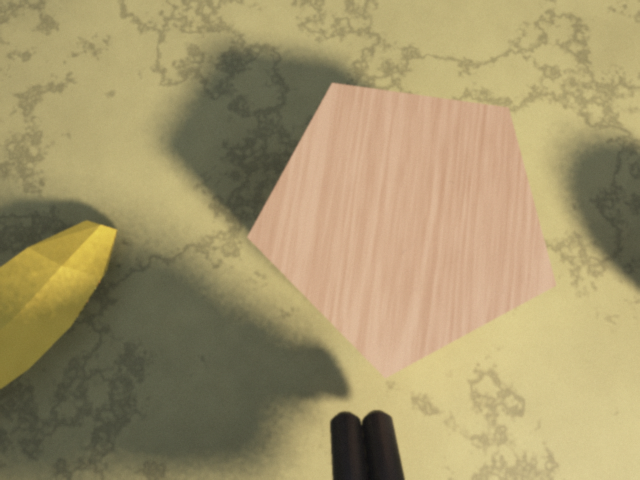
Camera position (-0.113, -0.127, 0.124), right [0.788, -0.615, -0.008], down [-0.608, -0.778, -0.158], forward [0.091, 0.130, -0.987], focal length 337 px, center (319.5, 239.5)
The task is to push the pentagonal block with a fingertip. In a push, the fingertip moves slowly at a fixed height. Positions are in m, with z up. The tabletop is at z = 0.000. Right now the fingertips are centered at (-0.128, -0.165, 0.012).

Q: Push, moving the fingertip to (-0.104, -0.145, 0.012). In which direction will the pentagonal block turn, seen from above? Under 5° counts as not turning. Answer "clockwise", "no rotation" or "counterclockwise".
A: no rotation

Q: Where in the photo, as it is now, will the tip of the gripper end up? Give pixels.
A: (378, 320)

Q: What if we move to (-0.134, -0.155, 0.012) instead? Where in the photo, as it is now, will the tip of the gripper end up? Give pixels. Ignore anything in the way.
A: (325, 407)

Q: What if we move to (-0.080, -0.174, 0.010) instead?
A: (491, 344)
